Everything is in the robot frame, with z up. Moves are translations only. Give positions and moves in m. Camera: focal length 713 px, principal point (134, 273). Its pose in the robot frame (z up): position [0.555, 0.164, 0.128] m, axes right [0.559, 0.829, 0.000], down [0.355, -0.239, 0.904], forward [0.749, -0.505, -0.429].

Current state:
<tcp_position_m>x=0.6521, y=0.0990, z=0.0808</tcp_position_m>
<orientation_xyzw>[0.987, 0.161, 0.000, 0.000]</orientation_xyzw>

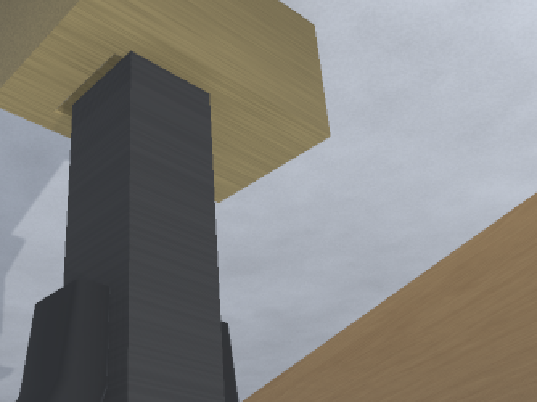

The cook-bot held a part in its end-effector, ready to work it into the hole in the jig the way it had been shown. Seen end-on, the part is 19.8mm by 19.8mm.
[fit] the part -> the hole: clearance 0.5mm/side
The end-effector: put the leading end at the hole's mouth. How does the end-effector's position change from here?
x=0.0013, y=-0.0045, z=-0.0013
